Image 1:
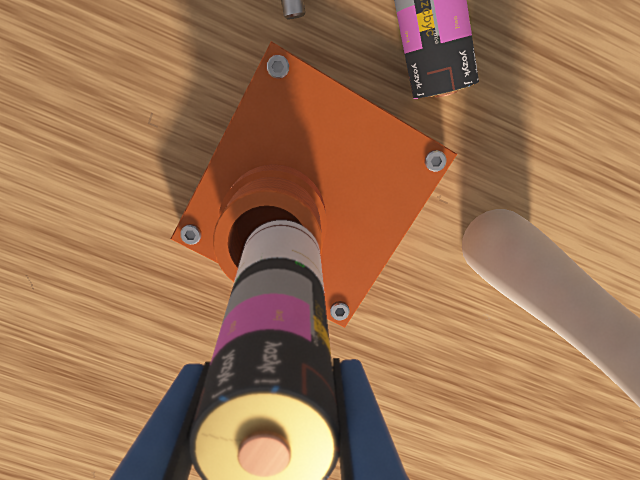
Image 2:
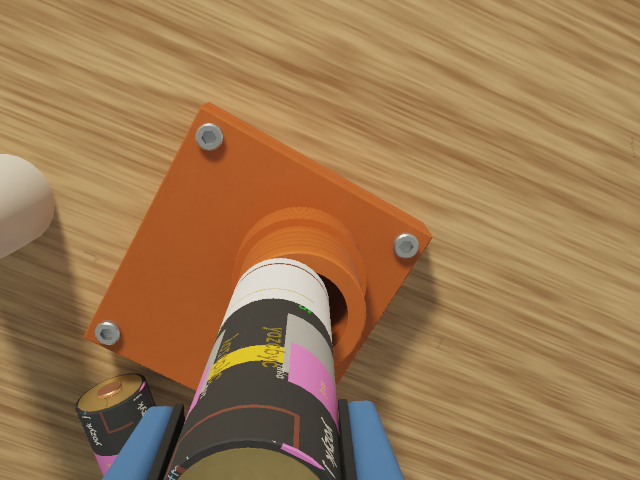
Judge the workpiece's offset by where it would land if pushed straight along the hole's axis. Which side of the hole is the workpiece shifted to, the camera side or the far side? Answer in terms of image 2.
The camera side, 3.0 mm.

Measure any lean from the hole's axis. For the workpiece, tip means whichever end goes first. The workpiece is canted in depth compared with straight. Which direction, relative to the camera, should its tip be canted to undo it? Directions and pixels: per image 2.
Toward the camera

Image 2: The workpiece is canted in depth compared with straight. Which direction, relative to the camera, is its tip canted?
Away from the camera

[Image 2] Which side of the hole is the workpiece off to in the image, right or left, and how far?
Left, 4.0 mm

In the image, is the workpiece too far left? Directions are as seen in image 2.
Yes

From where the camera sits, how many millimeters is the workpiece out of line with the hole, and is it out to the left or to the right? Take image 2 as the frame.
4.0 mm, to the left
